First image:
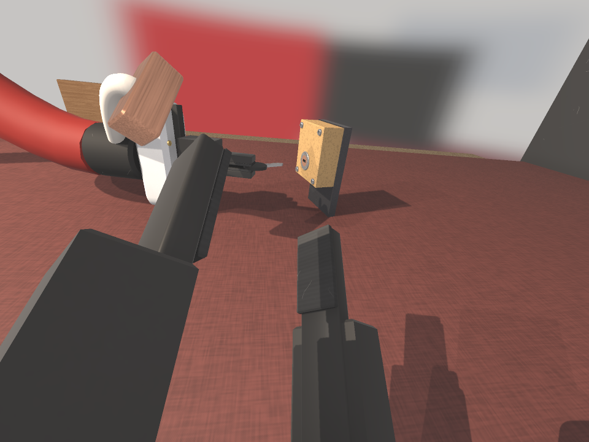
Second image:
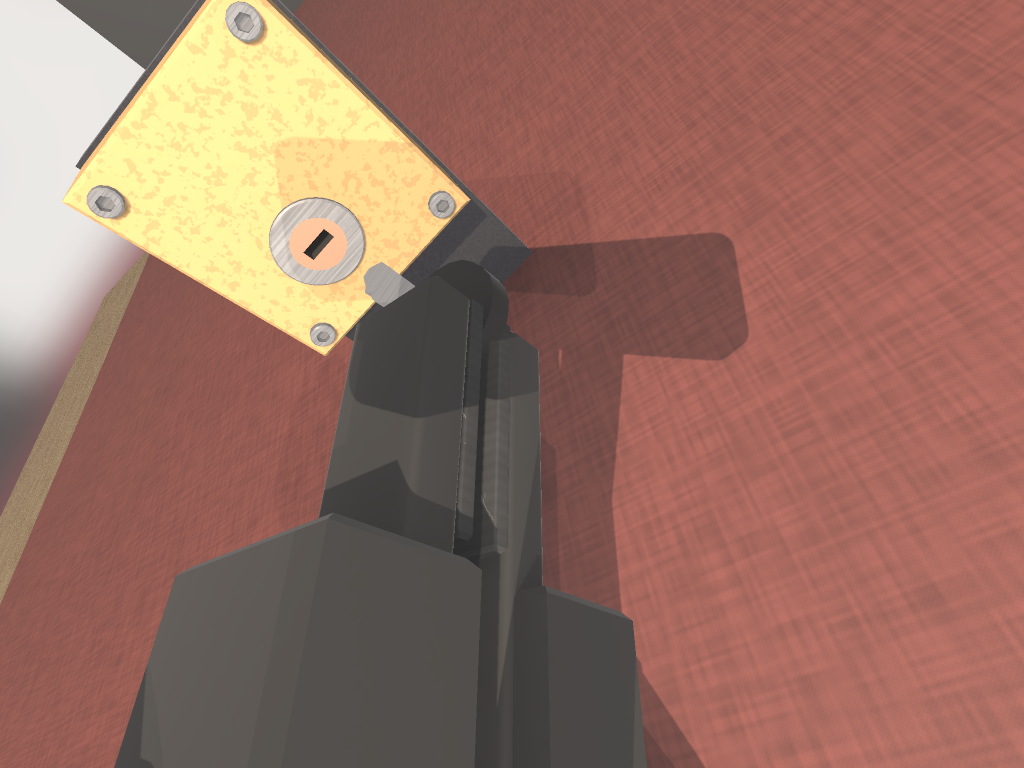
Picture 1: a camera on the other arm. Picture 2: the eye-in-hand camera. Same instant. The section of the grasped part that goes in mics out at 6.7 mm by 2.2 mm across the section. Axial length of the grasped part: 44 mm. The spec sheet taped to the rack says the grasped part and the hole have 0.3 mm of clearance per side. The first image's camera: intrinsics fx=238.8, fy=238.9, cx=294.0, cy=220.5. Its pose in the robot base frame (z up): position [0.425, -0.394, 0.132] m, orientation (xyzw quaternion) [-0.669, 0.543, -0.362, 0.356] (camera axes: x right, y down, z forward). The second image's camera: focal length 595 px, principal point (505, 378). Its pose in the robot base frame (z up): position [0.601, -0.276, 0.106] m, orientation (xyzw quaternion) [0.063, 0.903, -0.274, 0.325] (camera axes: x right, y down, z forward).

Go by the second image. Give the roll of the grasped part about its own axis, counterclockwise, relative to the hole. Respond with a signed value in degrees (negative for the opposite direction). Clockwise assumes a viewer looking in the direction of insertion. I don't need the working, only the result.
2

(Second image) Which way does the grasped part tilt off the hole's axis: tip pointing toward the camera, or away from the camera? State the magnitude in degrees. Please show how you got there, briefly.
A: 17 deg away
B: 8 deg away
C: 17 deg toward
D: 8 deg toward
Tip at (370, 275)
10 mm back along its center line: (388, 290)
If it were straight, that would be at (381, 300)
The difference has a component of 7.0 px toward the camera
At about 5.07 px/mm, that's 7.0 / 5.07 = 1.4 mm
Its tail end leans asin(1.4 / 10) = 8° that way, so its tip points away from the camera
Final answer: B

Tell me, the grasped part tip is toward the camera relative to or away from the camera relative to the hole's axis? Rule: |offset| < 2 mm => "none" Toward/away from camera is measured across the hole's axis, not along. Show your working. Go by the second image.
The second image: tip at (370, 275), hole at (318, 244)
The first image: tip at (282, 164), hole at (304, 160)
Let g be the gap along the axis, d the offset away from the second image's camera, and s the offset to the right in the second image
s ≈ 7.9 mm
In the second image it looks 7.5 mm out along the axis: 0.4 g + 0.91 d - 0.06 s = 7.5
In the first image it looks 23.6 mm out along the axis: 0.9 g + 0.33 d - 0.28 s = 23.6
Solving: g = 30.4 mm, d = -4.6 mm
Final answer: toward

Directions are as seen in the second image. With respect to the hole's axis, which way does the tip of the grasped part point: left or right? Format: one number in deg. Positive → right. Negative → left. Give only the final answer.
-10

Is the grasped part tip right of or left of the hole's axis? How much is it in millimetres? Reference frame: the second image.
7.9 mm right

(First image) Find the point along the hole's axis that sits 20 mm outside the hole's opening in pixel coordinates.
(288, 161)

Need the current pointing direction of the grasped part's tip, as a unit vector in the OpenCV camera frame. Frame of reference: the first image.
[0.81, -0.20, 0.56]

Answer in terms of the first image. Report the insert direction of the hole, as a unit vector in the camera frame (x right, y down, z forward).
[0.92, -0.11, 0.38]

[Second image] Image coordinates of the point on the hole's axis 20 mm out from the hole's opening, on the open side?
(330, 284)

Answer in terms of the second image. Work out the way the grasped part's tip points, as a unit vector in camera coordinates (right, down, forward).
[-0.49, -0.39, 0.78]

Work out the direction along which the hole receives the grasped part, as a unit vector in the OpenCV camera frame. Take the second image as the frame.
[-0.35, -0.57, 0.74]

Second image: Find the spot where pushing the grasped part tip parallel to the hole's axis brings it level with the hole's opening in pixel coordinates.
(346, 216)

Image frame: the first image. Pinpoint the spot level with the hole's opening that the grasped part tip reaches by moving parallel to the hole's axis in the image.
(307, 163)

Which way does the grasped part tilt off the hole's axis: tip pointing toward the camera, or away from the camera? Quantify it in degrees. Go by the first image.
13 deg away
